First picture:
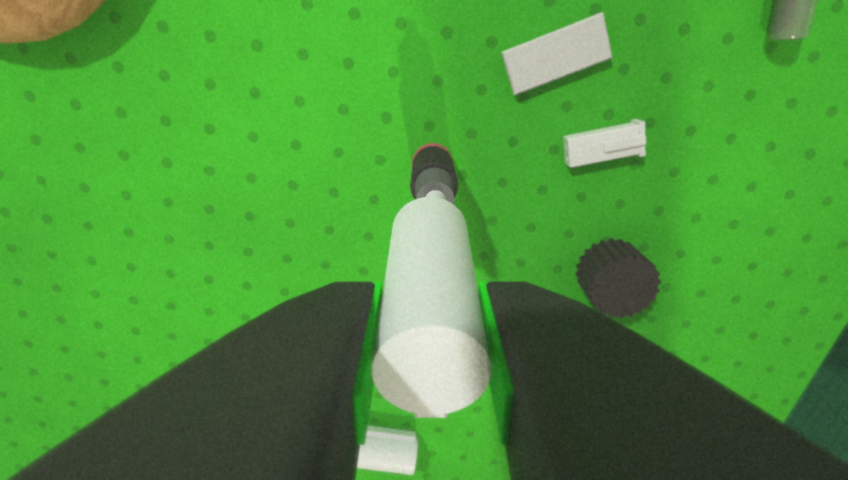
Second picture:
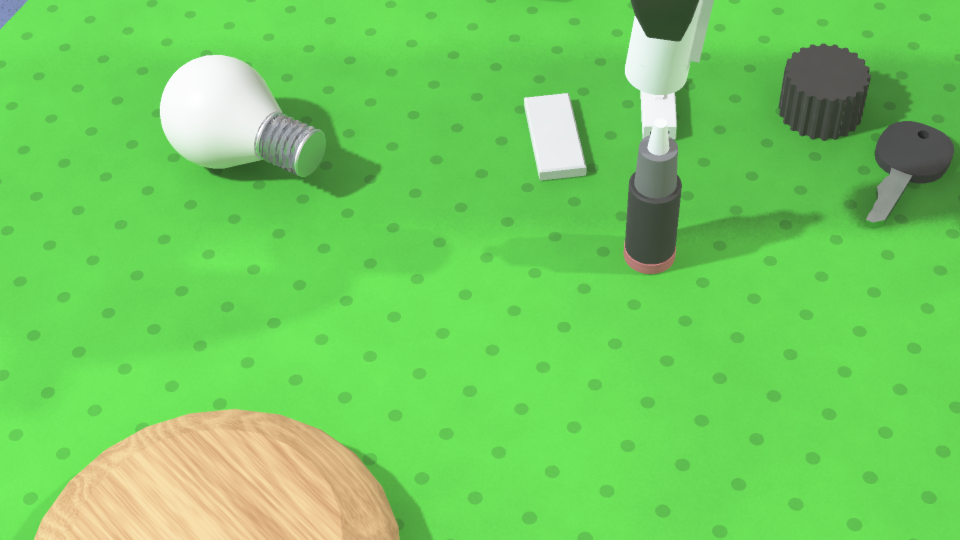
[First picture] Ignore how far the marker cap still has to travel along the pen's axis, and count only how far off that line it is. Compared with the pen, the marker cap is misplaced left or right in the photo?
Left
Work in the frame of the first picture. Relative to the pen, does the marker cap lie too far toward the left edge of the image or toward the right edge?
It lies too far toward the left edge.
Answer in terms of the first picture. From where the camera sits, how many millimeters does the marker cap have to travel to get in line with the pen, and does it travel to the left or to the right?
1.9 mm, to the right
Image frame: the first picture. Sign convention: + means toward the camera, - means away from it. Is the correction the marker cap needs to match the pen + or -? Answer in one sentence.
The correction is -.
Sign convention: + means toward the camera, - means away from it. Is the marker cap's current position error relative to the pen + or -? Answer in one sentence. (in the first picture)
The error is +.
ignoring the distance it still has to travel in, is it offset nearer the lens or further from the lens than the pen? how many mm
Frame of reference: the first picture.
nearer the lens, 2.4 mm
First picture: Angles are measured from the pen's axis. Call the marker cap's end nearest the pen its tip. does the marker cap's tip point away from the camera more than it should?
no
